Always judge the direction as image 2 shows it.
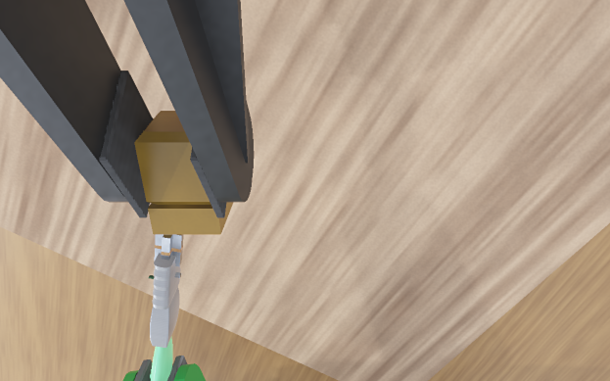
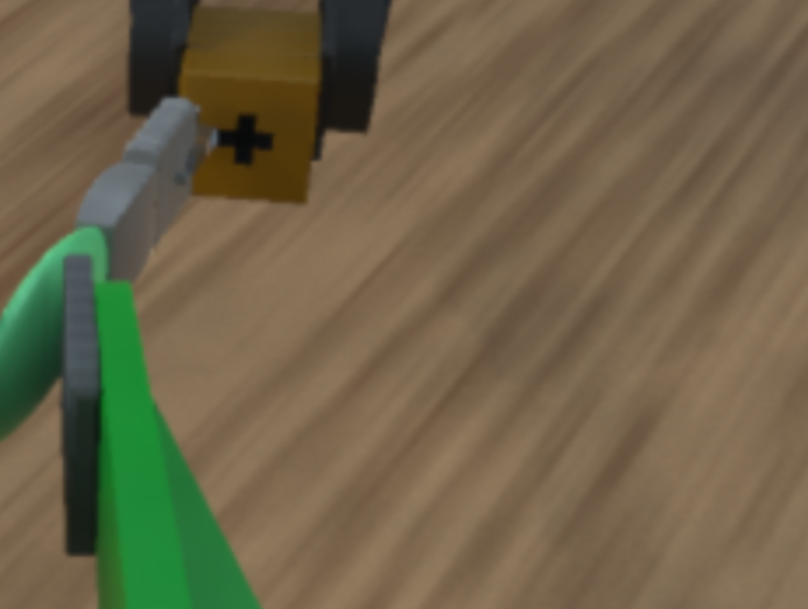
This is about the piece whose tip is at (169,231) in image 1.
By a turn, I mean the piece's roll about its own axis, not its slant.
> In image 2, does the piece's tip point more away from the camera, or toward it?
away
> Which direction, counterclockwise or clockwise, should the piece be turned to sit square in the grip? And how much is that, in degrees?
0 degrees
